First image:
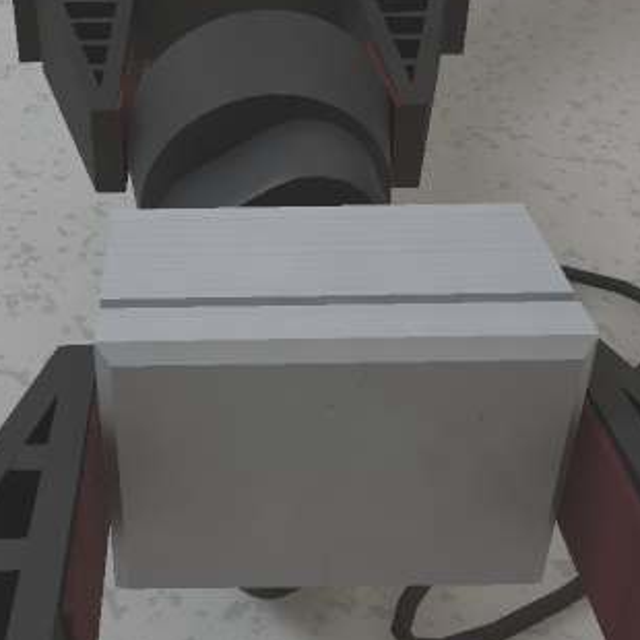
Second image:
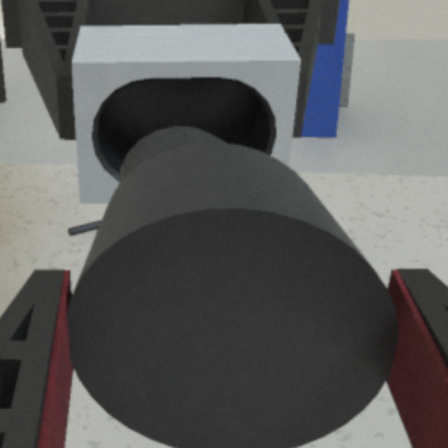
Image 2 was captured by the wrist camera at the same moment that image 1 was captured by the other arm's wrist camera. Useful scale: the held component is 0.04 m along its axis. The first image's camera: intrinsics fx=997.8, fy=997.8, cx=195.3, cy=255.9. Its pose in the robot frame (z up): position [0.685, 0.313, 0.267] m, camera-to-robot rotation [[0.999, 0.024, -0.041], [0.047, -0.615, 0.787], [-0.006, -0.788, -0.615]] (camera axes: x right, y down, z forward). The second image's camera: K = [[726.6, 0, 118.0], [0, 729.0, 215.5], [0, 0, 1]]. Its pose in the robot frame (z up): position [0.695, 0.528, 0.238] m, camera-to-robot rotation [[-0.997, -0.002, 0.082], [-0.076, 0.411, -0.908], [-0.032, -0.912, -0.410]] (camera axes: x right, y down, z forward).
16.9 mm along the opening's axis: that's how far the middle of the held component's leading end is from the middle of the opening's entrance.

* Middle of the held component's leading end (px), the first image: x=271, y=266
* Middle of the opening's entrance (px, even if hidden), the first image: x=311, y=325
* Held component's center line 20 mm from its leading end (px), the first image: x=262, y=192
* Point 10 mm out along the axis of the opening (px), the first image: x=303, y=276
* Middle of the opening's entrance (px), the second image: x=183, y=136
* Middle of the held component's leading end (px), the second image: x=206, y=192
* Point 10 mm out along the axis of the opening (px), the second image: x=186, y=159
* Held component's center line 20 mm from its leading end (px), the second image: x=217, y=257
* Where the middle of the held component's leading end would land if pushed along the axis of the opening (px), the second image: x=199, y=149
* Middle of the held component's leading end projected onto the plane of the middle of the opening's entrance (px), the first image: x=281, y=347

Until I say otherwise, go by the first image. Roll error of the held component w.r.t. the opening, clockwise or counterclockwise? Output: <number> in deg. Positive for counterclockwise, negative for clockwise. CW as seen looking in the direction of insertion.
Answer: -31

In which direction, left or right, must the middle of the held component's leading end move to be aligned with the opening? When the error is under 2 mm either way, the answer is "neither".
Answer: Right

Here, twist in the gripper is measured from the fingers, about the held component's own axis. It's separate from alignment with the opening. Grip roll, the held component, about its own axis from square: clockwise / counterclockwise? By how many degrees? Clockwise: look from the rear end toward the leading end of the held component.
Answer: 31° clockwise

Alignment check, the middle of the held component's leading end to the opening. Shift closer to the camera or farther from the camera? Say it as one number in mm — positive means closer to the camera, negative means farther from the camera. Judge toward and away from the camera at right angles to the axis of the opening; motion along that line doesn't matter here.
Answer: 2.4

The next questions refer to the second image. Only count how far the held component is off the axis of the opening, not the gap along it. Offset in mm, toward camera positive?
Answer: -3.3 mm
